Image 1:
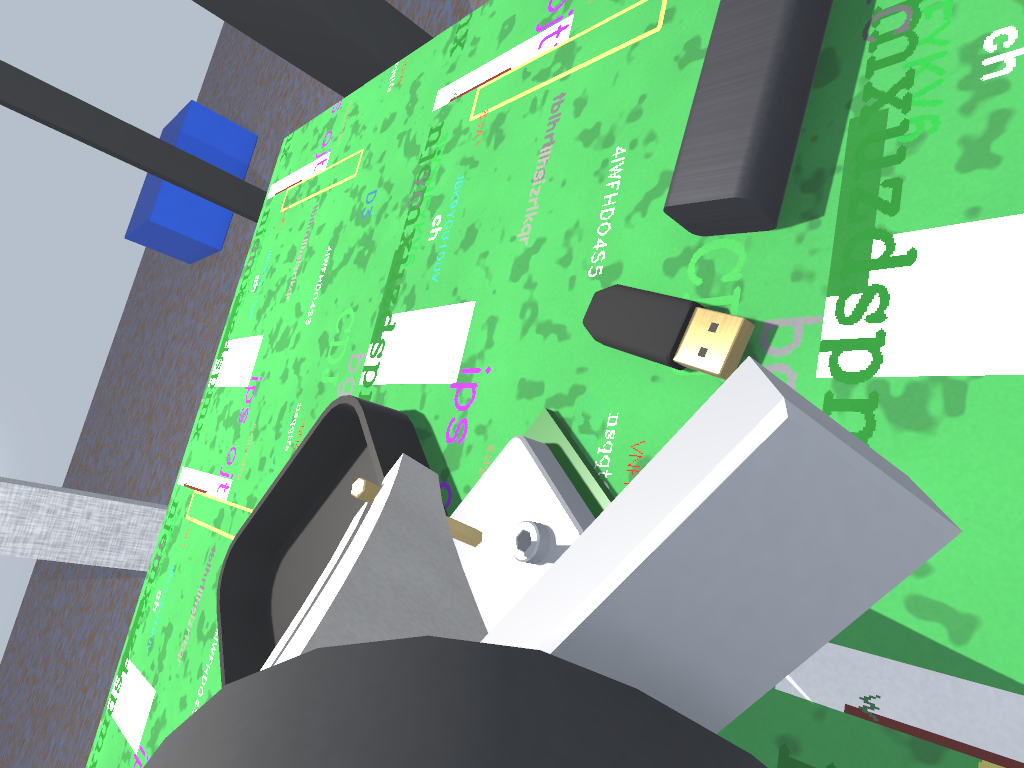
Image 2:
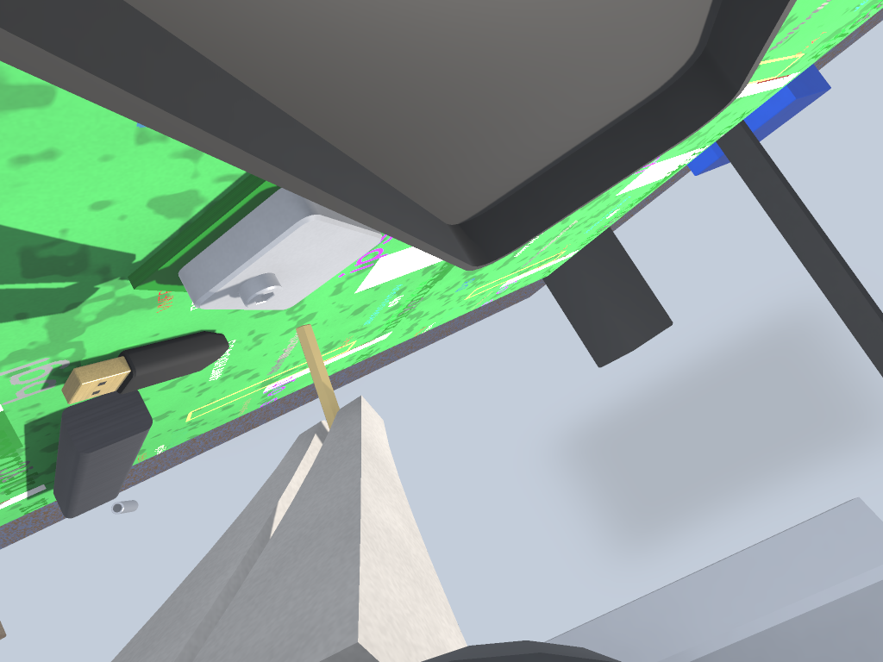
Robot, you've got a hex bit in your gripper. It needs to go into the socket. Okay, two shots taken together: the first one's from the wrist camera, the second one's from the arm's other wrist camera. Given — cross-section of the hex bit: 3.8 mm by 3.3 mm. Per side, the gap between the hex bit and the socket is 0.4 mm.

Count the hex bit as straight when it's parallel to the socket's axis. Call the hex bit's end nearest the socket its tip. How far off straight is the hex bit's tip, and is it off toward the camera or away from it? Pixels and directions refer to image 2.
5°, toward the camera

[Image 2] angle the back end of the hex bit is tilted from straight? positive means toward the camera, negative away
-5°

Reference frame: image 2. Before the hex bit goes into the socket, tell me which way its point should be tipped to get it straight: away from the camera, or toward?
Away

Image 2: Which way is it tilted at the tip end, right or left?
right

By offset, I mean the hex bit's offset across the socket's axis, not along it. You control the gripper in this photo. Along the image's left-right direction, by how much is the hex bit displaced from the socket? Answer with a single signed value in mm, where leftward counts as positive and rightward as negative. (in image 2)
-4 mm

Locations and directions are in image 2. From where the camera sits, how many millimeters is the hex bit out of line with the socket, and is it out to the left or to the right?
4 mm, to the right
